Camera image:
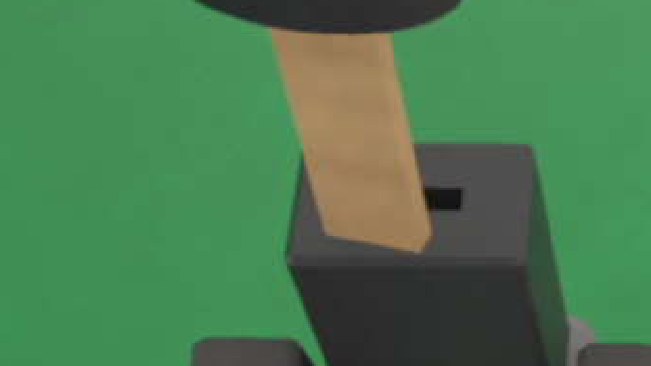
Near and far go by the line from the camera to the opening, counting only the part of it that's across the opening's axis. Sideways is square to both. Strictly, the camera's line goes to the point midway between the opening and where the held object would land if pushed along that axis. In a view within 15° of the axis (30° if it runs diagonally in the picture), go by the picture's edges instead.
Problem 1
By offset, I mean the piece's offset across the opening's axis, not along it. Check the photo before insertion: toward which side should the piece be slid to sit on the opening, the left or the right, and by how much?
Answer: The right, 2 mm
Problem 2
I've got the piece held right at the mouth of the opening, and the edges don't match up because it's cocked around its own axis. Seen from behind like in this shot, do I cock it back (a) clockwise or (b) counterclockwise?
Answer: b
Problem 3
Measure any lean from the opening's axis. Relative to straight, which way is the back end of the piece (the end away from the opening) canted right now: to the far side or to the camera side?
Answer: Far side
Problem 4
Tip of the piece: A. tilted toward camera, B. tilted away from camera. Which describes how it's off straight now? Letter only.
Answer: A
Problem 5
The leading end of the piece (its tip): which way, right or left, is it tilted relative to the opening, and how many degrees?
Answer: Left, 3°
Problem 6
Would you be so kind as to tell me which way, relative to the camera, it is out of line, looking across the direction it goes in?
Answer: Toward the camera
